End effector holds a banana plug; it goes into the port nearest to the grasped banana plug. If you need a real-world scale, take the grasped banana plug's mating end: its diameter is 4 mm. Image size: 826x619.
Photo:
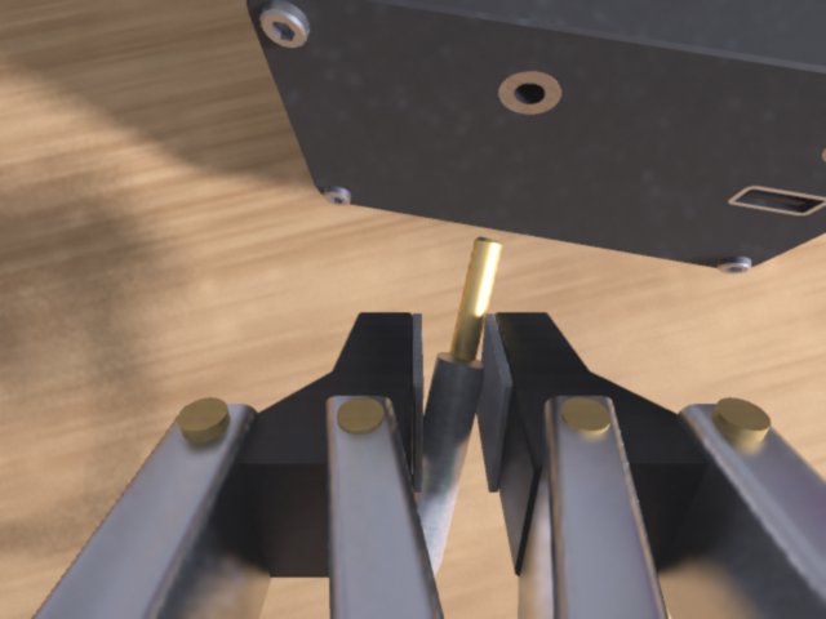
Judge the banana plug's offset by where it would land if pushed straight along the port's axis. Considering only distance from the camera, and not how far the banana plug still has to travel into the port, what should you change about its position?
Move it closer to the camera
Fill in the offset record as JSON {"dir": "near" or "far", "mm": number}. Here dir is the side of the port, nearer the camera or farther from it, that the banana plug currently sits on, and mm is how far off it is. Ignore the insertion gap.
{"dir": "far", "mm": 4}
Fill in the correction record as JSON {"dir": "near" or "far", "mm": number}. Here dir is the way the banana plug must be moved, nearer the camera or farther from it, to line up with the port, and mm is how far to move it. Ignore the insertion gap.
{"dir": "near", "mm": 4}
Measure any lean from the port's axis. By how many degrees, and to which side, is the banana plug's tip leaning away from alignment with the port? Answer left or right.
4 degrees, right
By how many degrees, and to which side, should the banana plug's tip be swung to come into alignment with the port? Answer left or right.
4 degrees, left
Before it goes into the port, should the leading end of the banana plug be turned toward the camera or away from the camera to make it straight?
away
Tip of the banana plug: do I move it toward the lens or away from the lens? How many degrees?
Away from the lens, 21°
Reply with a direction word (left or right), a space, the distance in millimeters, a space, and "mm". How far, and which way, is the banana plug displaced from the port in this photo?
left 3 mm
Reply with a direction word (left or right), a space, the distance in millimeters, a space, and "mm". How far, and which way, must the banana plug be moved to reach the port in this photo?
right 3 mm
